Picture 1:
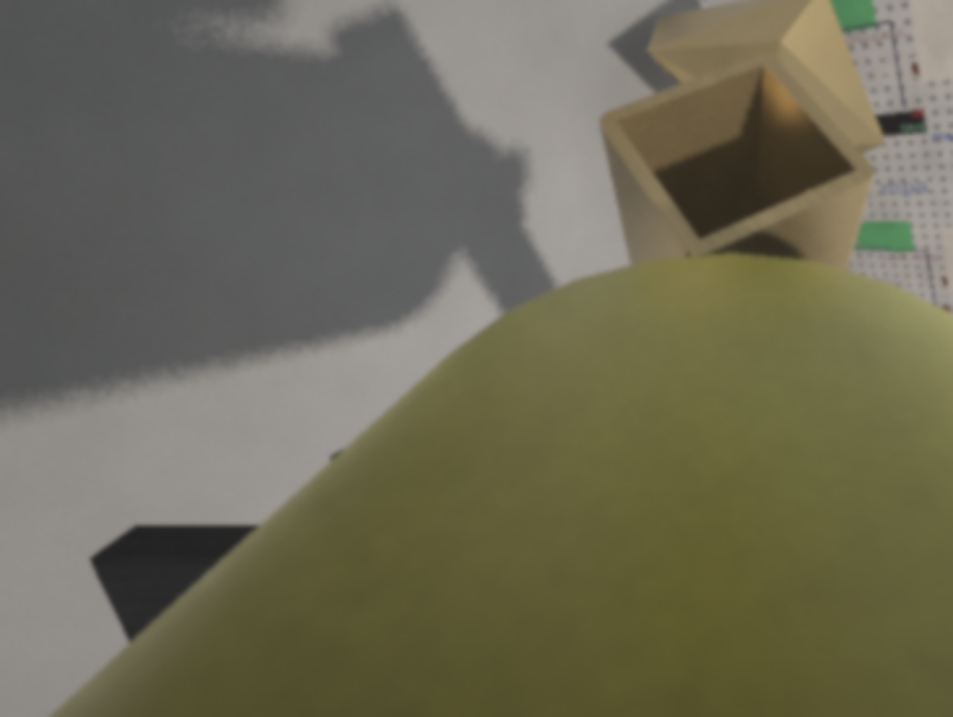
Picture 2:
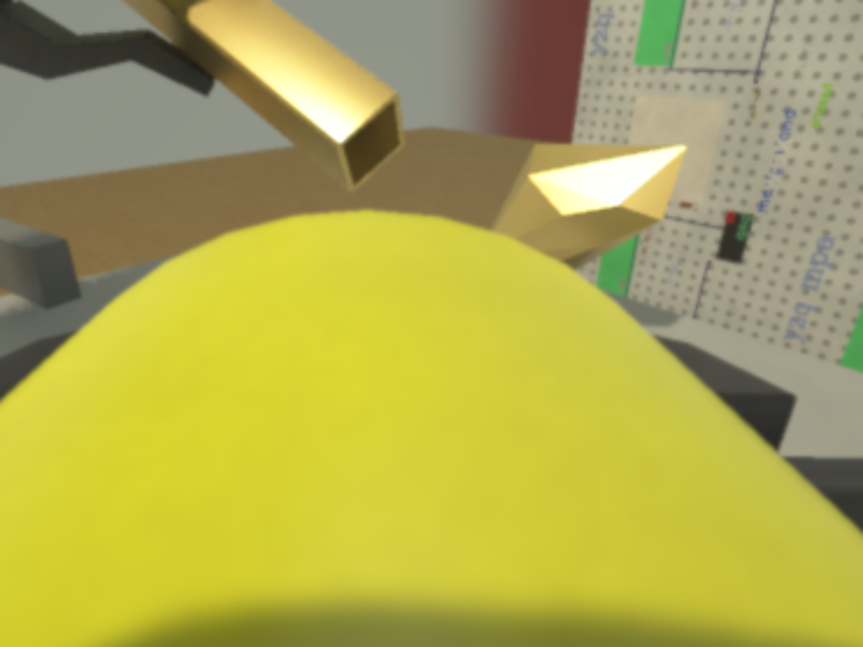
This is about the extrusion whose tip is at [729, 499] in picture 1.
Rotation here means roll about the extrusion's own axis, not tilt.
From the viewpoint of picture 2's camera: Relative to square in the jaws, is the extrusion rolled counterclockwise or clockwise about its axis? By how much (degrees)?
Clockwise, 30°

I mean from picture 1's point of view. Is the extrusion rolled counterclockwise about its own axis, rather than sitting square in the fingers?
Yes

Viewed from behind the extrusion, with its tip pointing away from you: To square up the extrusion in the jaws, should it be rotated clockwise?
Yes

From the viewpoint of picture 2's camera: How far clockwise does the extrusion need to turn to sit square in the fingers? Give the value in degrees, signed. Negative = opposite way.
-30
